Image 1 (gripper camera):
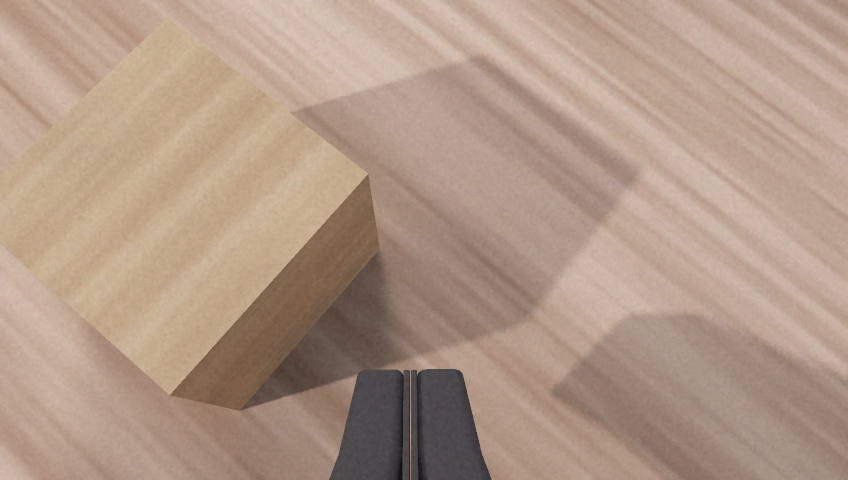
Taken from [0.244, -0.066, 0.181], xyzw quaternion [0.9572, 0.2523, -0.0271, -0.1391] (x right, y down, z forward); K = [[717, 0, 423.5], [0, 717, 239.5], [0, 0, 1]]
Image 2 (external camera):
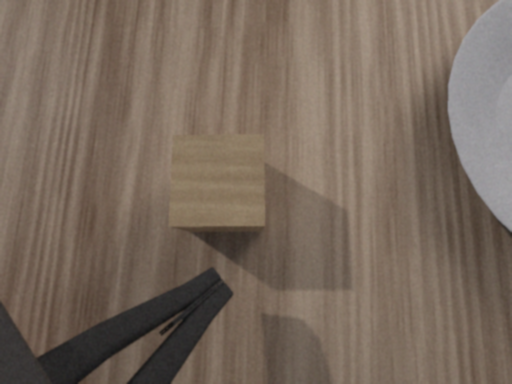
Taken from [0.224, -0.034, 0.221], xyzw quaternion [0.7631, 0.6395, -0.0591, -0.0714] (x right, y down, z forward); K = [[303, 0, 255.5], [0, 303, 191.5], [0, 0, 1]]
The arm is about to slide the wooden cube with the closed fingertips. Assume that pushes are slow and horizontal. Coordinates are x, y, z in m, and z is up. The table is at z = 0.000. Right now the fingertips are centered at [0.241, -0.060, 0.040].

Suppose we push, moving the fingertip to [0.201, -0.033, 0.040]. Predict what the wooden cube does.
It slides, and turns counterclockwise by about 25° (seen from above).
